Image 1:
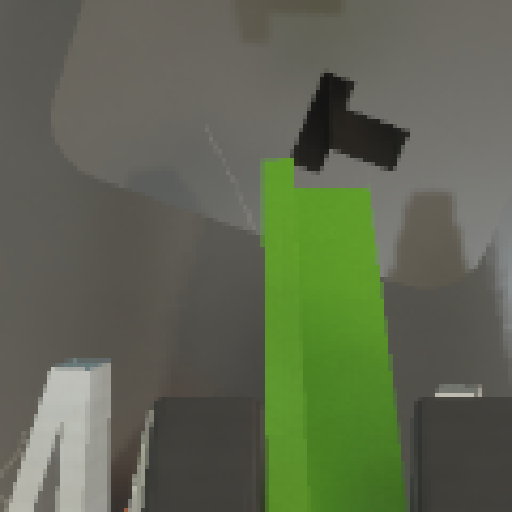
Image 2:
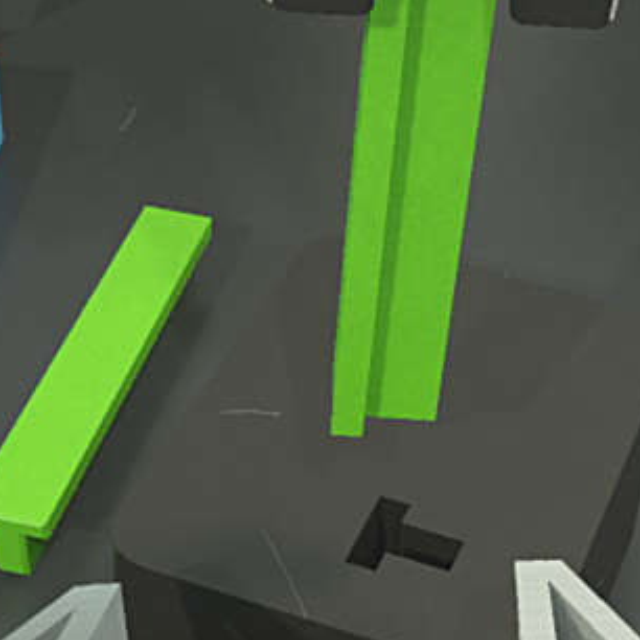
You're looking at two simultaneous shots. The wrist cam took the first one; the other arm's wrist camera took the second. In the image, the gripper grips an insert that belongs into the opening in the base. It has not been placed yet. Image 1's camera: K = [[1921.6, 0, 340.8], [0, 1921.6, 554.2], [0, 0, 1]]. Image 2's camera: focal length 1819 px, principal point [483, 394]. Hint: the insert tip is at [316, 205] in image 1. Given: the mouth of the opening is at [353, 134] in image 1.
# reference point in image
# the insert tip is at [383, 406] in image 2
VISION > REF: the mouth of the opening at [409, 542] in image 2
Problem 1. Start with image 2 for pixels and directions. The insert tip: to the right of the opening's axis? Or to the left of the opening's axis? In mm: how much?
left, 4 mm
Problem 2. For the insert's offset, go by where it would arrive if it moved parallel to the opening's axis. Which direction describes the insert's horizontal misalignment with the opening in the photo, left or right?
Left
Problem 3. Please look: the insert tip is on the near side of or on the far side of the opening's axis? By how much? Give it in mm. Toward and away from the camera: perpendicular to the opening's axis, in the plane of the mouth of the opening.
0 mm
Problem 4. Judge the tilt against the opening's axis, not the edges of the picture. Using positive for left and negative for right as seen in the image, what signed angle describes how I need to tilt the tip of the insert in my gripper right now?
-2°
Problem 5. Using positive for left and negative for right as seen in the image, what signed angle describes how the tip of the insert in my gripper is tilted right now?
2°
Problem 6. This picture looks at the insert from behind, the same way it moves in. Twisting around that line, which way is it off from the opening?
Counterclockwise.
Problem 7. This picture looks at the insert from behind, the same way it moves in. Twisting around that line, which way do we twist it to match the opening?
Clockwise.
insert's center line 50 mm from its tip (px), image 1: [334, 490]
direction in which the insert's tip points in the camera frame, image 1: [-0.04, -0.58, 0.82]
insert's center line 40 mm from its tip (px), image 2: [423, 63]
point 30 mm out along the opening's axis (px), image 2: [427, 323]
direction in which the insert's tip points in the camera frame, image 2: [-0.12, 0.74, 0.67]
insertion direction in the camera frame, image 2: [-0.08, 0.75, 0.66]
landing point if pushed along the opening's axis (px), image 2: [374, 538]
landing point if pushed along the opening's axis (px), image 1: [318, 131]
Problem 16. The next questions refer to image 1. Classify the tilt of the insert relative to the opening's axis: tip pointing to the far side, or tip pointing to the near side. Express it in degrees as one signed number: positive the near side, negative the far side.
1
